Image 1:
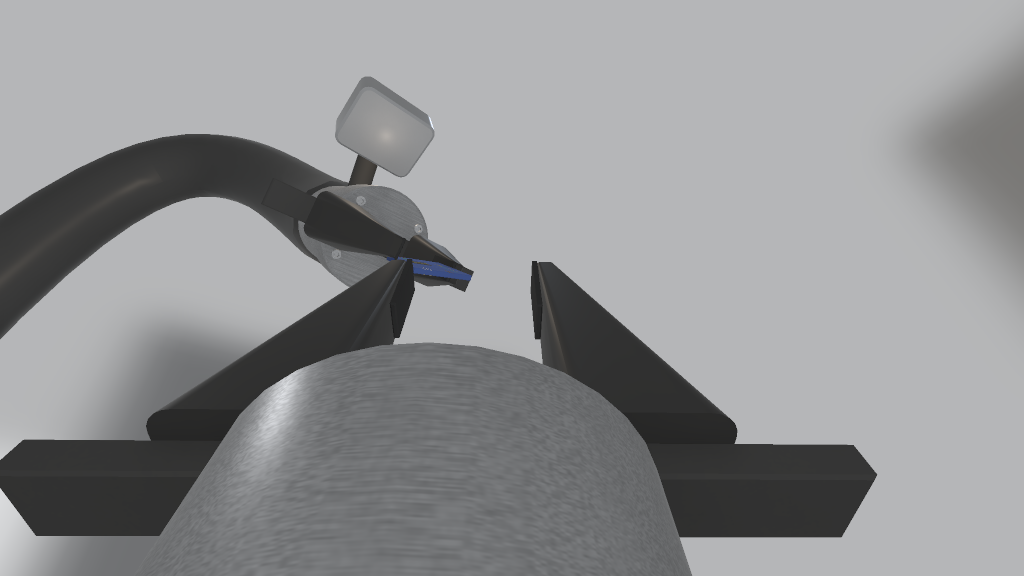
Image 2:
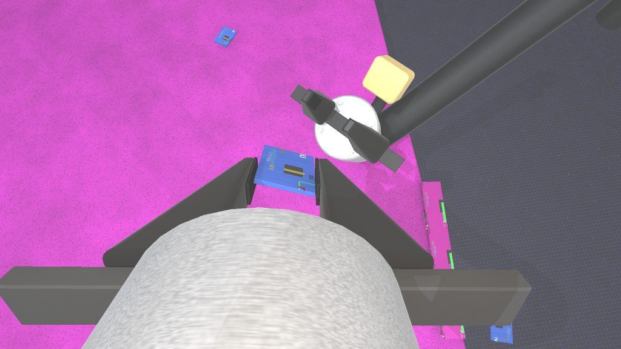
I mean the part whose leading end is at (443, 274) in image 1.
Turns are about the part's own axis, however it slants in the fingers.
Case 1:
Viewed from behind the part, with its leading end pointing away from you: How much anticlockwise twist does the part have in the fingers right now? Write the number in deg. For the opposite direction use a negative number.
-15

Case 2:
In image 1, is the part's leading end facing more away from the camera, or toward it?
Toward

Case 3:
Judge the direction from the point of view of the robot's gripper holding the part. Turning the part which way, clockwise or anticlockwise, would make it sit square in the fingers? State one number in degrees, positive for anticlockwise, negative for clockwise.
15
